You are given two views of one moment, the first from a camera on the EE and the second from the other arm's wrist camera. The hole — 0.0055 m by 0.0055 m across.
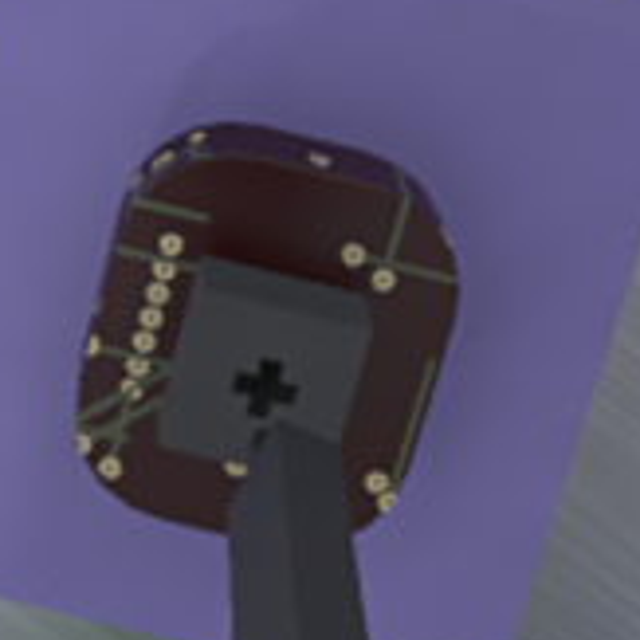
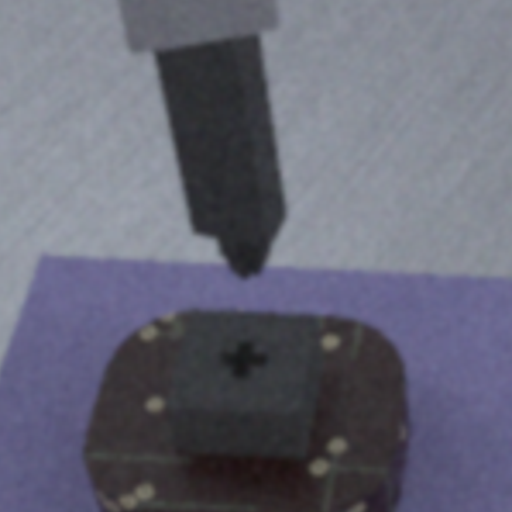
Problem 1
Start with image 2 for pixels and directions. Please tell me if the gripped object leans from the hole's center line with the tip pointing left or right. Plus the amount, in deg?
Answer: 0°
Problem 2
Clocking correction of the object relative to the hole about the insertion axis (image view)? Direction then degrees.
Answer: CCW 11 deg
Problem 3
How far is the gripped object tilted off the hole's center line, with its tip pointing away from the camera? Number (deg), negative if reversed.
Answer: 0
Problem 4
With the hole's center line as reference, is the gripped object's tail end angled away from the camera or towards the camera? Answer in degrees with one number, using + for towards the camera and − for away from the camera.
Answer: 0
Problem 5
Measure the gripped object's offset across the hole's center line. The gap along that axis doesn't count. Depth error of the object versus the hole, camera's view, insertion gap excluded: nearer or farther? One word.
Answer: nearer
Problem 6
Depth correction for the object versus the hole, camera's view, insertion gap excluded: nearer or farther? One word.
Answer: farther
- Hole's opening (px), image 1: [264, 388]
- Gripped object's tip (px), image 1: [278, 437]
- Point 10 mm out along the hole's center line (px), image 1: [269, 442]
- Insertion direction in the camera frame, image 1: [0.02, -0.23, 0.97]
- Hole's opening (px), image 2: [243, 359]
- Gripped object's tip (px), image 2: [248, 271]
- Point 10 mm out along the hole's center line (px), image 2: [230, 298]
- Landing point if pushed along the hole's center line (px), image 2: [265, 359]
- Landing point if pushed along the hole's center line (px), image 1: [271, 362]
